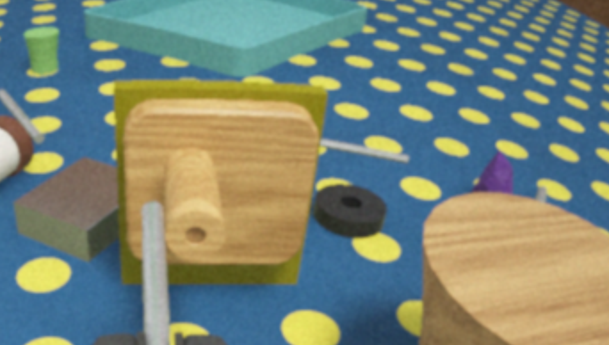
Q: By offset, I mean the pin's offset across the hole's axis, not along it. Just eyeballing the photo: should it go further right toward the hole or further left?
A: It should go further right.
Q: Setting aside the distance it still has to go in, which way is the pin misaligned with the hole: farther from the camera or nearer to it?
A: Nearer
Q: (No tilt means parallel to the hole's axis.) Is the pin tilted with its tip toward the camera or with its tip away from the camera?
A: It's tilted 8° with its tip toward the camera.
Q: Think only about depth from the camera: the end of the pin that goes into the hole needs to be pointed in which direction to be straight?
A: Away from the camera
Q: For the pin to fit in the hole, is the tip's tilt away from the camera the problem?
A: No
